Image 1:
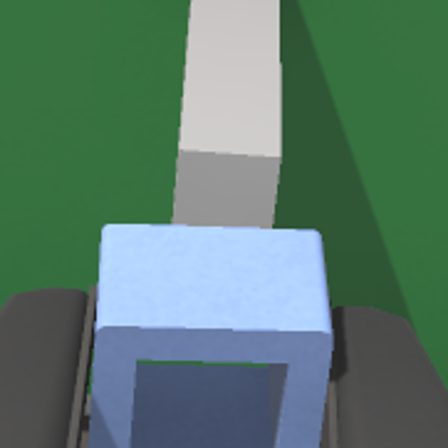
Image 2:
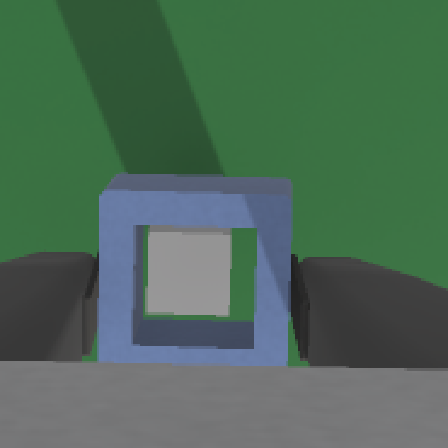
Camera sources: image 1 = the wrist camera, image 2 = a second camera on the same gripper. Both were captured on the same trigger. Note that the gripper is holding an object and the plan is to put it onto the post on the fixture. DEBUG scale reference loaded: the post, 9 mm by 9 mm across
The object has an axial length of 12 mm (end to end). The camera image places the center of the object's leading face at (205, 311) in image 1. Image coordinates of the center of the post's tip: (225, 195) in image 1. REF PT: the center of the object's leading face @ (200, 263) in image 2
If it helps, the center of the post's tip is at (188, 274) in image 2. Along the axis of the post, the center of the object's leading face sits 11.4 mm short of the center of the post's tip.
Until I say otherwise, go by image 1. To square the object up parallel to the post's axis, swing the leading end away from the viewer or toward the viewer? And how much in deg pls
away, 1°
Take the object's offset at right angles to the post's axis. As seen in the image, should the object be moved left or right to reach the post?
Right
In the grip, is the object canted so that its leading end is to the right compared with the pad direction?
no
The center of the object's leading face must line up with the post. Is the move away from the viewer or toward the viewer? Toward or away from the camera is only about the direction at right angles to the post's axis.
toward
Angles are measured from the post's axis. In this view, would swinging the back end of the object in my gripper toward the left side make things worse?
No
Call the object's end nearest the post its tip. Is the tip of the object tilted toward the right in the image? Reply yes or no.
no
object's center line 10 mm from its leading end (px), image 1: (206, 397)
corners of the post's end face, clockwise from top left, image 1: (179, 149), (281, 157), (270, 240), (171, 233)
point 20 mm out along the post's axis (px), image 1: (219, 350)
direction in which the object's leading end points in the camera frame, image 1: [-0.08, -0.43, 0.90]
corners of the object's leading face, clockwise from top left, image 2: (112, 172), (292, 177), (287, 353), (110, 347)
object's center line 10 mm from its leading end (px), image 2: (195, 282)
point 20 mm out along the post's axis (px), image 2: (187, 315)
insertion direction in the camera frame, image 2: [0.02, -0.20, 0.98]
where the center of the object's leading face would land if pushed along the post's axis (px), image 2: (200, 242)
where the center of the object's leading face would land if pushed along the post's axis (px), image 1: (209, 226)
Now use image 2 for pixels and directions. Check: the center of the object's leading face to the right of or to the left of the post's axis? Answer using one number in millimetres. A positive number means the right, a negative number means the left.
+1.3
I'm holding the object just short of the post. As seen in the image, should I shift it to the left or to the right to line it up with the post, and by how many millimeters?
To the left, 1.3 mm
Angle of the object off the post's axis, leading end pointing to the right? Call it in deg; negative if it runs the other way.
+3
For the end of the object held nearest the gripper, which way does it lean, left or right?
left
